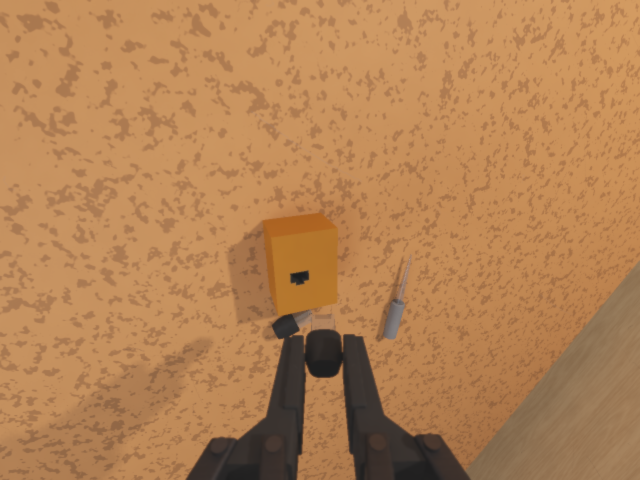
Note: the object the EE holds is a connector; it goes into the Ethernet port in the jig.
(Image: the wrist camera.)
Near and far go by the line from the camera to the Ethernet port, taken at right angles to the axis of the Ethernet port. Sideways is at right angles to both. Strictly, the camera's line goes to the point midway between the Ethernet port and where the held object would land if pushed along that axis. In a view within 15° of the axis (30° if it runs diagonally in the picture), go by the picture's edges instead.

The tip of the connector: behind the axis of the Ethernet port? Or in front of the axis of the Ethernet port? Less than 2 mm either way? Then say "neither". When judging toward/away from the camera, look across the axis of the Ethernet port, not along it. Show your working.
Tip at [323, 319], Ethernet port at [299, 276]
Gap along the axis ≈ 45.1 mm
Pushed straight in, it lands at [299, 277]
Its miss has a component of 0.1 px away from the viewer
Scale that way ≈ 1.3 px/mm
Offset = 0.1 / 1.3 = 0.1 mm
=> neither
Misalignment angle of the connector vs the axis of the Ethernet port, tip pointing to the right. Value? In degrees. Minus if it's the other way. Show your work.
Tip at [323, 319]
30 mm back along its center line: [324, 364]
If it were straight, that would be at [346, 361]
The difference has a component of 20.9 px to the left
At about 2.37 px/mm, that's 20.9 / 2.37 = 8.8 mm
Its tail end leans asin(8.8 / 30) = 17° that way, so its tip points to the right
=> 17
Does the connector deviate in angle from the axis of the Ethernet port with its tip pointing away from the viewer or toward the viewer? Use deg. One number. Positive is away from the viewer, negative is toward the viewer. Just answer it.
8
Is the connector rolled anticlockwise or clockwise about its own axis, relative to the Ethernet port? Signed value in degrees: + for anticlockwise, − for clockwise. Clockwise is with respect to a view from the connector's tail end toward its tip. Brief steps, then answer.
Across its tip, its midline runs from [311, 319] to [334, 319]
Matched to the Ethernet port, that would run from [311, 319] to [334, 319]
So it's rolled about 0°
=> 0
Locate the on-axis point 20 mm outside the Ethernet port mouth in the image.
[308, 293]
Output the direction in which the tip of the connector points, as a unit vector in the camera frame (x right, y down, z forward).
[0.00, -0.39, 0.92]
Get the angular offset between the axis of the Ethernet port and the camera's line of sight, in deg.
33
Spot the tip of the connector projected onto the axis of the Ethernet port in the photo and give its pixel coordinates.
[323, 319]
